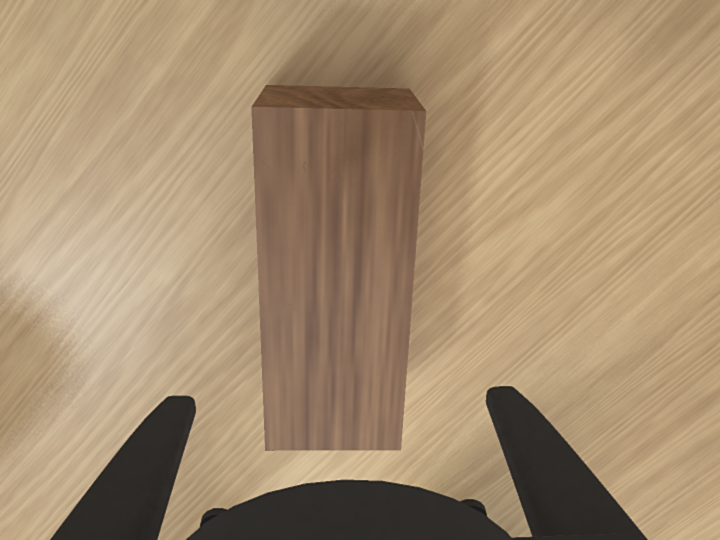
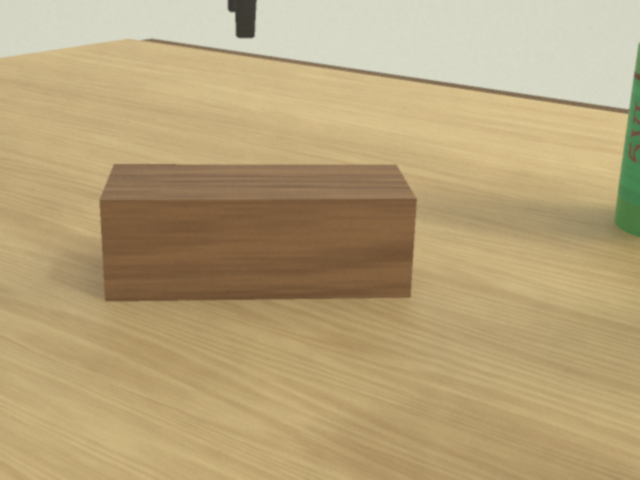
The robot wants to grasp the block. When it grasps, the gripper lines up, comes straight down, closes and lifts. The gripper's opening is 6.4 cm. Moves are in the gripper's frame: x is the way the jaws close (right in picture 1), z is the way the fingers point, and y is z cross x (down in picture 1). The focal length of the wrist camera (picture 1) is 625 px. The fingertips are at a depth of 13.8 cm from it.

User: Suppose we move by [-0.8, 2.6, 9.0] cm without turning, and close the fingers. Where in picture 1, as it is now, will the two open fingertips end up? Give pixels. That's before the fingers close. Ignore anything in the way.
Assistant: [232, 313] and [405, 309]

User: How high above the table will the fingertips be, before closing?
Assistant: 1.2 cm

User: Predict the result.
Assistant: It's held firmly, and lifts cleanly.
